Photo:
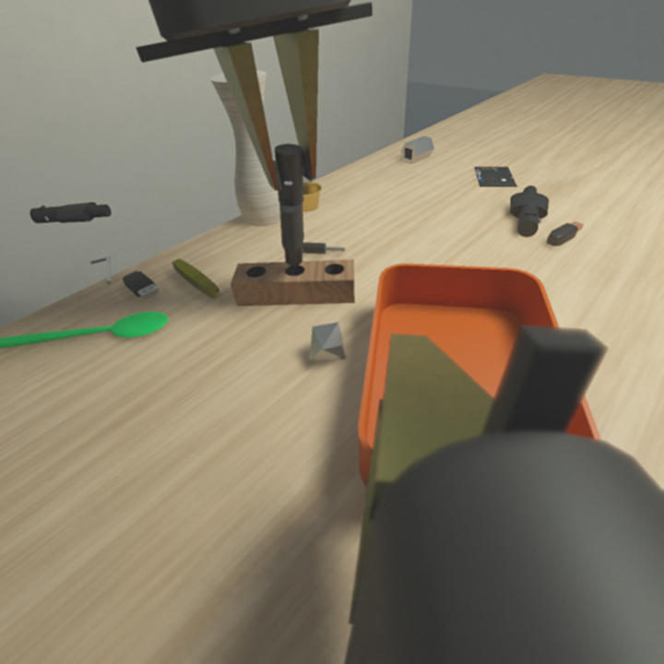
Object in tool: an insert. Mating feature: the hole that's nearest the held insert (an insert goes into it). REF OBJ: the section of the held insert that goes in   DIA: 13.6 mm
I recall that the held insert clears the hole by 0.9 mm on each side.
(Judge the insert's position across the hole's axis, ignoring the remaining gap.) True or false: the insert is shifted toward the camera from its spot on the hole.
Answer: False
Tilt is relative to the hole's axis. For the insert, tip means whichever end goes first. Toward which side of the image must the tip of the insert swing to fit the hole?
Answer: Right
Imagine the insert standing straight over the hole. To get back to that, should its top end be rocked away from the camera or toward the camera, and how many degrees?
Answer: Away from the camera, 3.5 degrees.
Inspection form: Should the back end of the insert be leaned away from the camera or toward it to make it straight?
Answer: The back end should be leaned 3.5° away from the camera.
